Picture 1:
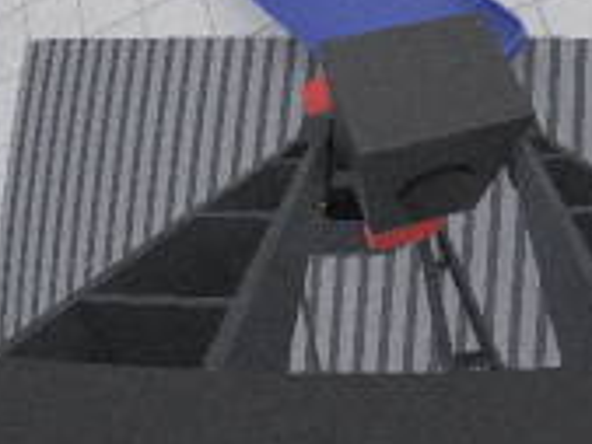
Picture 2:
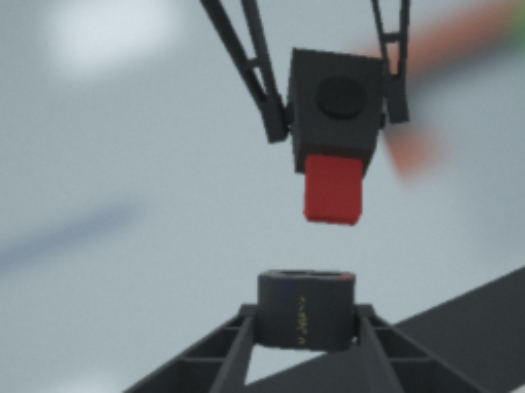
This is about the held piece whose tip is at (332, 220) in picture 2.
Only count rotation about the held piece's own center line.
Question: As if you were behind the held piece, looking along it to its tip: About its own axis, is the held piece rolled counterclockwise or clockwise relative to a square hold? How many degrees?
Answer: Counterclockwise, 19°
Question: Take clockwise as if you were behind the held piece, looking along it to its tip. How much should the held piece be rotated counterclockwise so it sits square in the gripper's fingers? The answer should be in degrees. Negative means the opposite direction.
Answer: -19
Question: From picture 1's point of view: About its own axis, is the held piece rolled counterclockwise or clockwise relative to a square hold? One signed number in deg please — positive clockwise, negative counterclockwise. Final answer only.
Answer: -19
